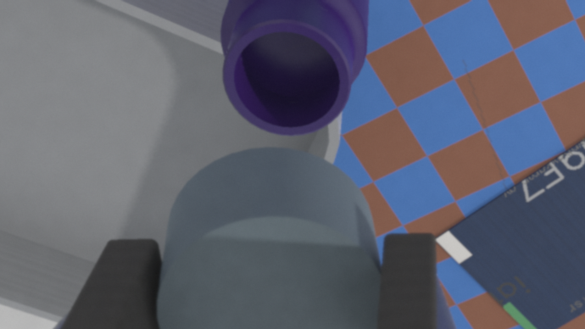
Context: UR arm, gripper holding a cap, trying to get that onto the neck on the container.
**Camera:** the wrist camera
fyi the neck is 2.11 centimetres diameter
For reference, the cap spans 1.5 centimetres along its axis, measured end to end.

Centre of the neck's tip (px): [287, 81]
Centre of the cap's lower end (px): [272, 235]
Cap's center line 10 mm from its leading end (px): [273, 283]
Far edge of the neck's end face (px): [278, 133]
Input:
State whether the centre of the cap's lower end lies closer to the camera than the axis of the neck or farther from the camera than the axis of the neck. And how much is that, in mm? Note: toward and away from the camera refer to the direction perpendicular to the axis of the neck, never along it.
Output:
2.3 mm closer
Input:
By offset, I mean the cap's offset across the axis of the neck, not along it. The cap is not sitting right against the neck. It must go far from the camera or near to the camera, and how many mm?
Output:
Far from the camera, by 2.3 mm.
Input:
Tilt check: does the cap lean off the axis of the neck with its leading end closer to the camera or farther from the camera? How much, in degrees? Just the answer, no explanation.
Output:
3° farther
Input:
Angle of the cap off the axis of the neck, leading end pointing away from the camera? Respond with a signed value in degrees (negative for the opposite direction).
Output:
3
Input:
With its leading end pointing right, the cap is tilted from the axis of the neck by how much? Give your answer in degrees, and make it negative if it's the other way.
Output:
-6
